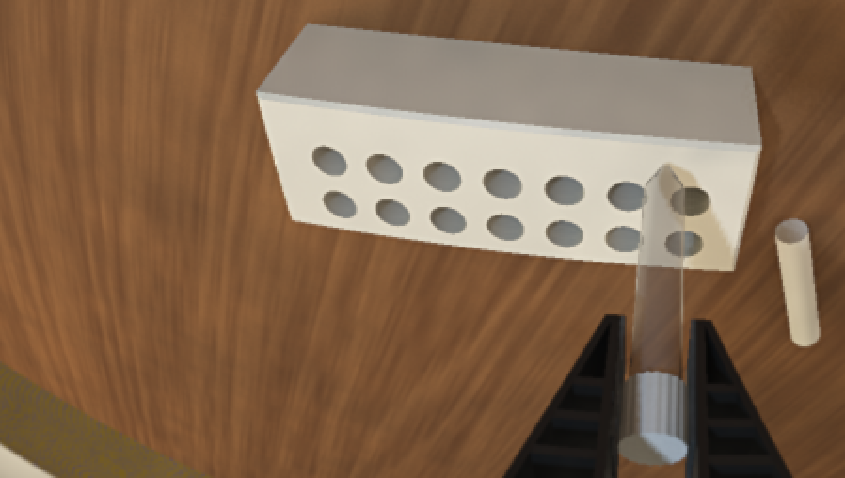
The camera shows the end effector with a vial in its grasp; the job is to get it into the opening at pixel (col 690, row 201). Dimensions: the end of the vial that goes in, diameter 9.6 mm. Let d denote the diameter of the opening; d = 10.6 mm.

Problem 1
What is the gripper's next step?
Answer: Tilt the vial's rear end 2.0° further from the camera, pivoting on its tip. Move the vial 6.3 mm to the right and 13.9 mm further from the camera. Then slide it straight in.

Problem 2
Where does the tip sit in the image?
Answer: [665, 167]

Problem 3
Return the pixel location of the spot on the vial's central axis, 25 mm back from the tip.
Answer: [661, 240]

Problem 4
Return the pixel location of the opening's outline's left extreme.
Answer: [670, 201]

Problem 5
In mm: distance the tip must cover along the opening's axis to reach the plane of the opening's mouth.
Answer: 2.5 mm

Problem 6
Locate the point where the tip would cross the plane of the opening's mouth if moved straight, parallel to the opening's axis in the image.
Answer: [665, 161]

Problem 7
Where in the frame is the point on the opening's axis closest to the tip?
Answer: [690, 208]

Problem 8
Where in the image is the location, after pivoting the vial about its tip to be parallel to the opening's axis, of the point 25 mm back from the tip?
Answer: [663, 242]
